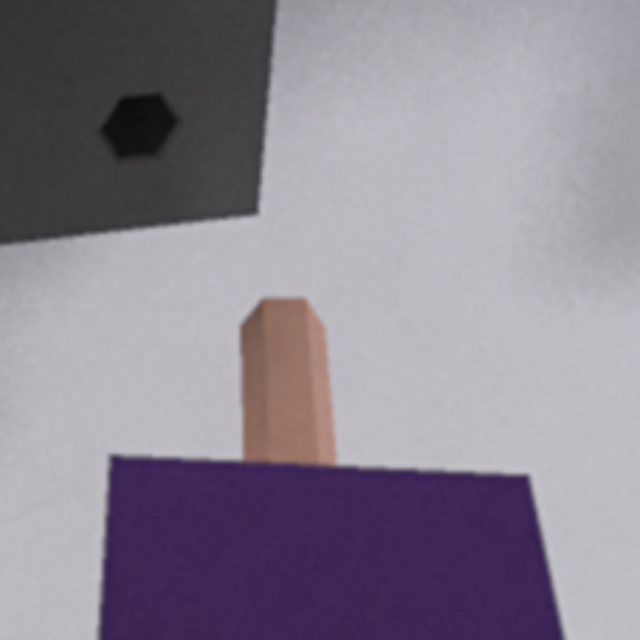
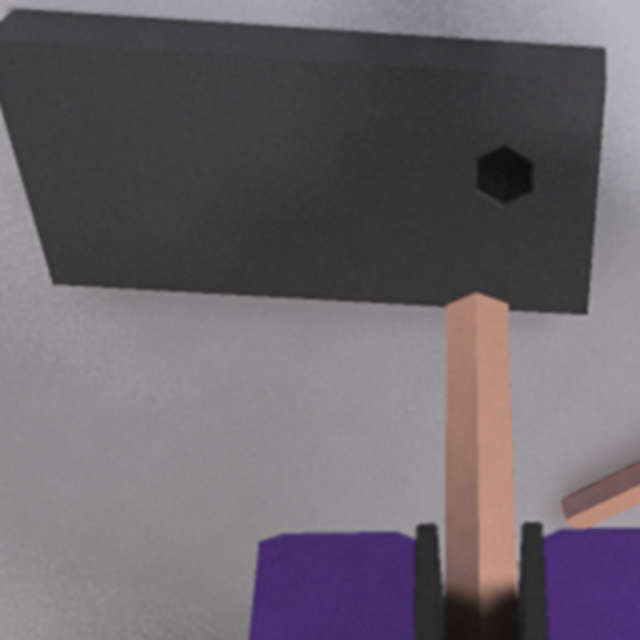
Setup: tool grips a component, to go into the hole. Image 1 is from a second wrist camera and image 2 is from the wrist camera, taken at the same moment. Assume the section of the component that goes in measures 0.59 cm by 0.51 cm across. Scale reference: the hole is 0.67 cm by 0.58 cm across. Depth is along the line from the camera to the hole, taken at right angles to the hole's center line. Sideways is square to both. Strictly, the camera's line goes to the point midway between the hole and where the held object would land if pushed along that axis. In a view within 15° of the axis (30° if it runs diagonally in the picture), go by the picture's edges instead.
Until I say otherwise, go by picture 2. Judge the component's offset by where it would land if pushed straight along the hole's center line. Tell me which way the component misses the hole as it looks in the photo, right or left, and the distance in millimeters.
Left, 0.8 millimeters
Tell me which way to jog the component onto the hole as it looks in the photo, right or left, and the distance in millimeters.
Right, 0.8 millimeters
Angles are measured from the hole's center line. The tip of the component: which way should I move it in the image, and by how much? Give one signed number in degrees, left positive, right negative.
-6.4°
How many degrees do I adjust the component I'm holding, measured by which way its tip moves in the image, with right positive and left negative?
6.4°
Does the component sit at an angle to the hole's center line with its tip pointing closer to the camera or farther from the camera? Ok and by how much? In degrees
closer, 16.3°
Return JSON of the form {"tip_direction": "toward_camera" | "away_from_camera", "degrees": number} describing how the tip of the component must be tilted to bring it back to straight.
{"tip_direction": "away_from_camera", "degrees": 16.3}
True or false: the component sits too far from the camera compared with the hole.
False
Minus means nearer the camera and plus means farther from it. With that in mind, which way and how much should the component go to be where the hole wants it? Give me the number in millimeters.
+2.0 mm
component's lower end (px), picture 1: (282, 322)
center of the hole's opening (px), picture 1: (141, 128)
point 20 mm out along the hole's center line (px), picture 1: (212, 258)
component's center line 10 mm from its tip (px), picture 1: (288, 423)
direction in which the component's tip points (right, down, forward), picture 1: [0.00, -0.63, 0.78]
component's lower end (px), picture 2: (478, 313)
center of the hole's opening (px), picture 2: (504, 177)
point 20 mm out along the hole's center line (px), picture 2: (491, 275)
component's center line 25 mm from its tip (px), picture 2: (481, 576)
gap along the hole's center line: 29.6 mm
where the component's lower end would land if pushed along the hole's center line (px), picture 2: (498, 159)
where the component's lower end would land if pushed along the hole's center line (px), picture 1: (165, 119)
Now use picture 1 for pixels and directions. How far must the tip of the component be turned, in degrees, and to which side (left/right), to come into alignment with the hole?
17.1 degrees, left
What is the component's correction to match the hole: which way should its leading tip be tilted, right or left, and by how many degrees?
Left, 17.1 degrees
